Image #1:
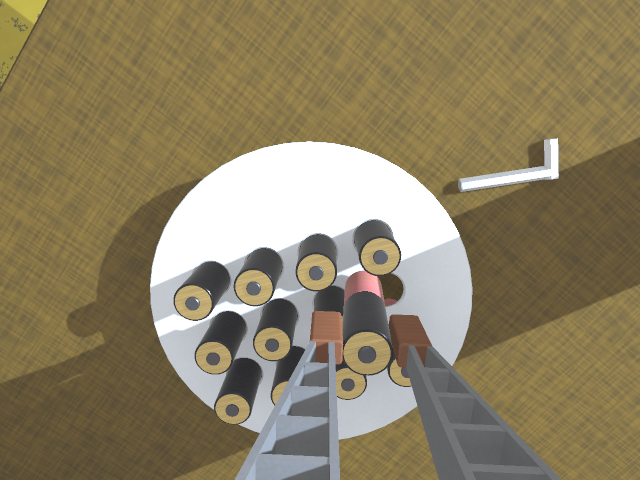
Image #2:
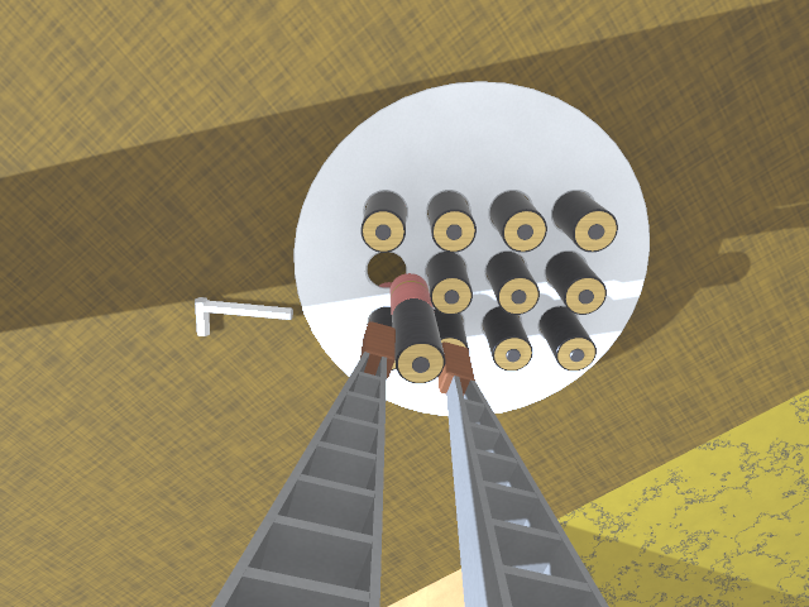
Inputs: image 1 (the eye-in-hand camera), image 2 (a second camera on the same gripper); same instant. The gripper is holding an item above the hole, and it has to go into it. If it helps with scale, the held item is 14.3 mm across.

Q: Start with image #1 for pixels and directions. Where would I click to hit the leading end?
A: (363, 287)

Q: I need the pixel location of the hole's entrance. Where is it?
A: (385, 290)

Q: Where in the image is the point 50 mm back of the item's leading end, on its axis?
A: (366, 353)

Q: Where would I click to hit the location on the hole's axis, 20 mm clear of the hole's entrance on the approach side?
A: (392, 311)

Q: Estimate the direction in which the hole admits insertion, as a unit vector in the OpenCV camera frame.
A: [0.02, -0.26, 0.97]

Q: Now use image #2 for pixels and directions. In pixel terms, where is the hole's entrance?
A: (386, 271)

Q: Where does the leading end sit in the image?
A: (409, 290)

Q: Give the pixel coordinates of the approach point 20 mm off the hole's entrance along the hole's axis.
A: (384, 292)

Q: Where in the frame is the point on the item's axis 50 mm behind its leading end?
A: (420, 363)

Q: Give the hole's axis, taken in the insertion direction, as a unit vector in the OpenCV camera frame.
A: [0.00, -0.42, 0.91]

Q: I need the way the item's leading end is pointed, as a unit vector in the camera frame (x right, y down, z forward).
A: [-0.06, -0.43, 0.90]

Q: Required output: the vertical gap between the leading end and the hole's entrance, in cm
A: 0.54 cm

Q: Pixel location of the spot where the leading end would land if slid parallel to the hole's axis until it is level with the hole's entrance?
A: (408, 285)

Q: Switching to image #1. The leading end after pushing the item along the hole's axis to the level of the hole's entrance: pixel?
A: (362, 282)

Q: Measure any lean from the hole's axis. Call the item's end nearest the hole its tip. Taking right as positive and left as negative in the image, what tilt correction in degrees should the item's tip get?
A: -3°

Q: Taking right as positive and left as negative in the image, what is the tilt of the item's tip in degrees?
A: 3°

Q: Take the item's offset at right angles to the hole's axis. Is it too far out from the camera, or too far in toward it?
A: Too far in toward the camera, 6.0 mm.

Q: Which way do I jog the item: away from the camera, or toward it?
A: away

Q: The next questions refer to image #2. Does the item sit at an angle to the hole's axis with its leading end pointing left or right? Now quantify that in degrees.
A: Left, 3 degrees

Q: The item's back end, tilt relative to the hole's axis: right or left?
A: Right
